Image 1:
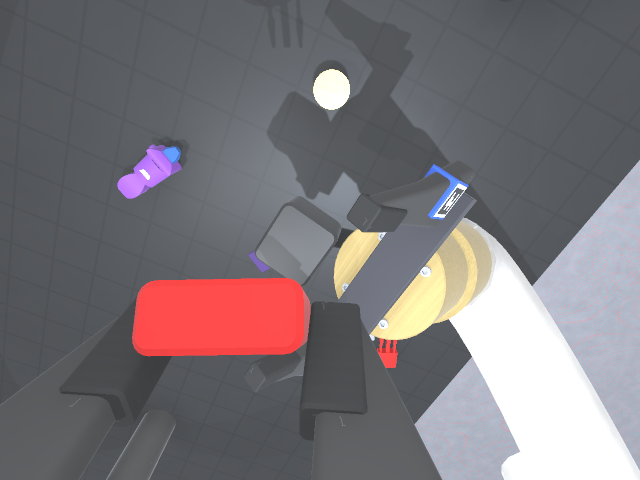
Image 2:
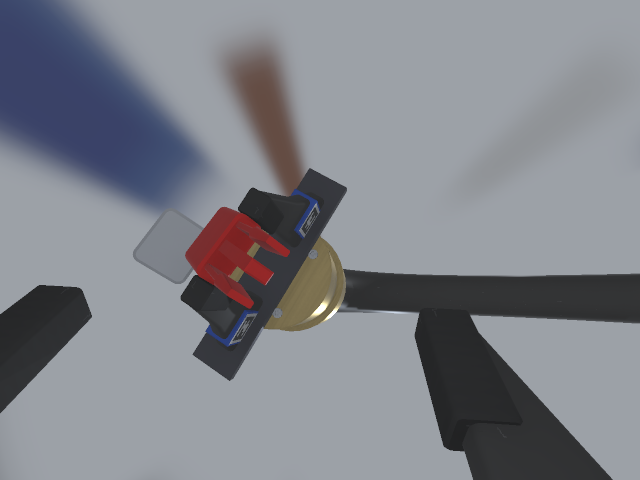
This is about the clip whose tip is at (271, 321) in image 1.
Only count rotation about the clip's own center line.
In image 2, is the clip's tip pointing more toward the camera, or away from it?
toward
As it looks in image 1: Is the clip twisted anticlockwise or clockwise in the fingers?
anticlockwise
